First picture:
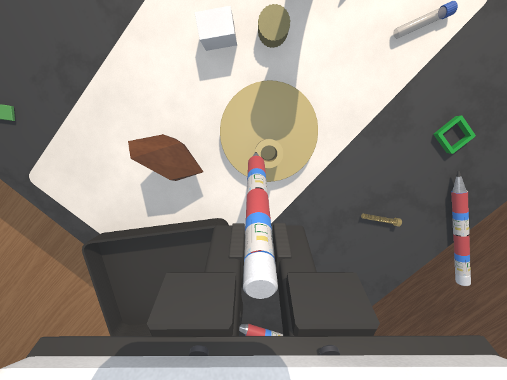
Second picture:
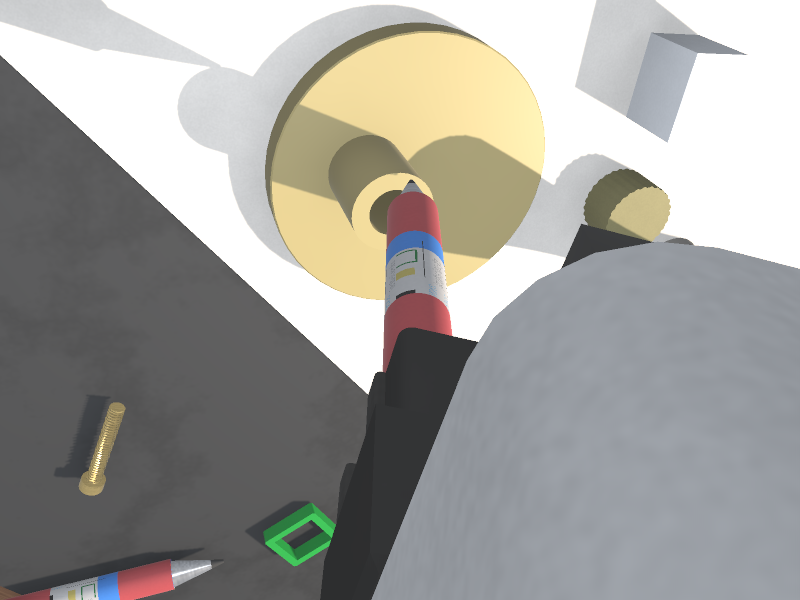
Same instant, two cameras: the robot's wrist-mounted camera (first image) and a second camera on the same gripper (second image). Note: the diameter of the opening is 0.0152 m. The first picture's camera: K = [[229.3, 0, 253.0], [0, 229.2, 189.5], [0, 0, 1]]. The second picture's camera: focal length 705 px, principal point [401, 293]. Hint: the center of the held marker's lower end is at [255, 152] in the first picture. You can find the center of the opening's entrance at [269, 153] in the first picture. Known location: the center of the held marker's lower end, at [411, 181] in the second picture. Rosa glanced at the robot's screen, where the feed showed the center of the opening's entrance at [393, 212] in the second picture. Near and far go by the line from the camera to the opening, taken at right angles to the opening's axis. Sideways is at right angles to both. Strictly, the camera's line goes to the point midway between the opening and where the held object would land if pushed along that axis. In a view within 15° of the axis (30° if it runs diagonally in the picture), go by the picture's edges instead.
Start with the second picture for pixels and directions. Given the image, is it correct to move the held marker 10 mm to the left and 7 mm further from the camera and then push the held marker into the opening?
No. Swing the held marker's tail end 13° to the right and 13° further from the camera, pivoting on its leading end. Then make that move, and push it straight in.
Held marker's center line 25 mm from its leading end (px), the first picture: [256, 164]
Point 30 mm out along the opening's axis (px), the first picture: [270, 156]
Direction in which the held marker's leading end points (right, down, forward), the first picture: [0.00, -0.52, 0.85]
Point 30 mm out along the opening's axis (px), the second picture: [427, 263]
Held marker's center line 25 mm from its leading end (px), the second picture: [412, 218]
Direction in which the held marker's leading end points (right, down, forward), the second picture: [0.00, -0.52, 0.85]
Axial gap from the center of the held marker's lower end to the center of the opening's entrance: 3 mm
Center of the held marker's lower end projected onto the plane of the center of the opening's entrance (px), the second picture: [407, 176]
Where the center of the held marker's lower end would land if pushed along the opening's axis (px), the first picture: [255, 152]
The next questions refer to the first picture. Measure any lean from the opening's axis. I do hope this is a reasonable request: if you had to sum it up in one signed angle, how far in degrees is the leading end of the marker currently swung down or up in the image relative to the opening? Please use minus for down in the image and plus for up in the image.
+18°
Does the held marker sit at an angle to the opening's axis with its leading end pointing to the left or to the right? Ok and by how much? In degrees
1° left
